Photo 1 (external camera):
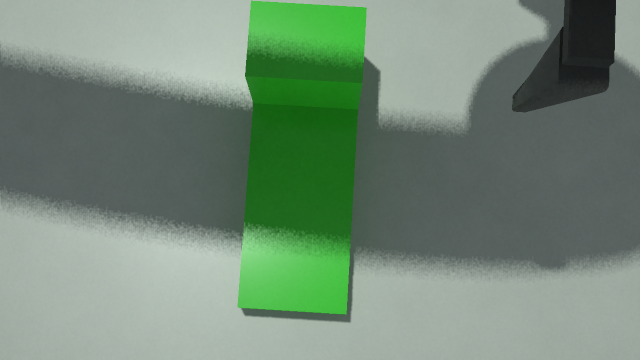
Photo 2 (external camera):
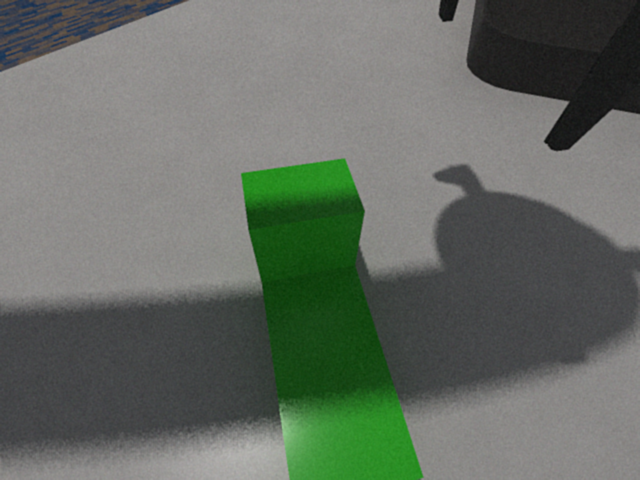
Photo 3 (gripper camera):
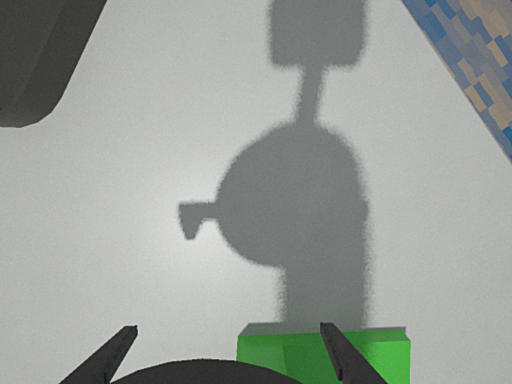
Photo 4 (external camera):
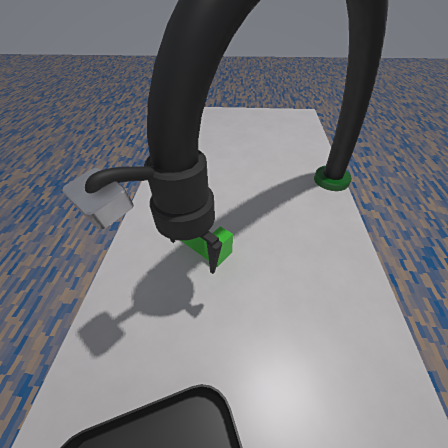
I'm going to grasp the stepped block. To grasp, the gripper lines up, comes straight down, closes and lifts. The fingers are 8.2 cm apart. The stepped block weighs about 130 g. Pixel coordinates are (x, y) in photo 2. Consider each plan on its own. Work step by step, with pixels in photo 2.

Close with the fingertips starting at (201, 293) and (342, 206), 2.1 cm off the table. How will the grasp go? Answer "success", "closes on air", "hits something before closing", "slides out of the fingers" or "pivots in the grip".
Way in: clear.
The fingers overlap it by 3.5 cm from their tips.
Width at the pads: 4.9 cm
Once gripped, the pads press on it about 10° from head-on.
Weight: about 130 g
Center of mass: (313, 288), 3.3 cm horizontally from the middle of where it's gripped
The pads can hold that.
Answer: success

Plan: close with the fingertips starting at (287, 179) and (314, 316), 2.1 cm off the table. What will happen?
Way in: clear.
The fingers overlap it by 3.5 cm from their tips.
Width at the pads: 3.0 cm
Once gripped, the pads press on it head-on.
Weight: about 130 g
Center of mass: (313, 288), 2.6 cm horizontally from the middle of where it's gripped
The pads can hold that.
Answer: It's held firmly, and lifts cleanly.
